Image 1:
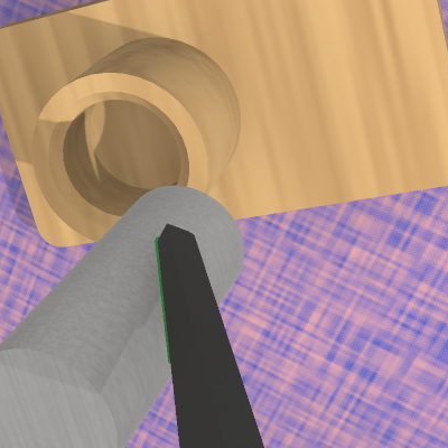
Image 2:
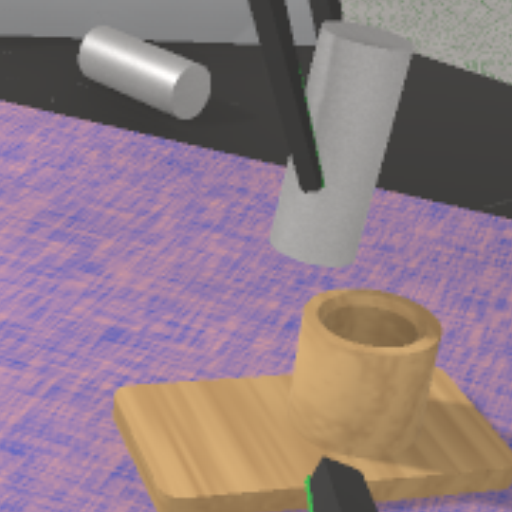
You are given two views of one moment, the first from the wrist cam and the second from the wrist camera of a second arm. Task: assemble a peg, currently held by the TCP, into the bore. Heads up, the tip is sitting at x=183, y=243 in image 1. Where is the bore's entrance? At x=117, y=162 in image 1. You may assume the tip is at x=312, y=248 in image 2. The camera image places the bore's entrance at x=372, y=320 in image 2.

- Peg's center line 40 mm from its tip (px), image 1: x=76, y=377
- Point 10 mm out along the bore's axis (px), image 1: x=98, y=182
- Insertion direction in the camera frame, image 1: [0.34, -0.33, 0.88]
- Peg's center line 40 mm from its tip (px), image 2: x=356, y=80
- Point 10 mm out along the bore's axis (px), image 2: x=379, y=281
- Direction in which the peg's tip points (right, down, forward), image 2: [-0.20, 0.86, 0.47]
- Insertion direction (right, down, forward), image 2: [-0.09, 0.84, 0.54]
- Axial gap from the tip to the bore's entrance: 13 mm
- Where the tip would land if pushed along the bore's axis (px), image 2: x=304, y=299
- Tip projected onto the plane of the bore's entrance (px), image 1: x=202, y=213

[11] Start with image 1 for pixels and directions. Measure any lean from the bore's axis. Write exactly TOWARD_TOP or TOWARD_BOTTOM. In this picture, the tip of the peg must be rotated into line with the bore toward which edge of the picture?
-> TOWARD_BOTTOM

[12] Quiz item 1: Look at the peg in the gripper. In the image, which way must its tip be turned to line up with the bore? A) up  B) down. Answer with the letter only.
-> B

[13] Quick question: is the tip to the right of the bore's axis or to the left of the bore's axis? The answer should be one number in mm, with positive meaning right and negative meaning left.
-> 16

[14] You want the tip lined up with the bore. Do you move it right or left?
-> Left

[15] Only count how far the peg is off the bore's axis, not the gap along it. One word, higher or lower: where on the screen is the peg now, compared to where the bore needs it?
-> lower

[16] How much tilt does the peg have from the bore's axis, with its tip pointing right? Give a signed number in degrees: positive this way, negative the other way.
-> 6

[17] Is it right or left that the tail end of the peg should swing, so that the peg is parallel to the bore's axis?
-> Right
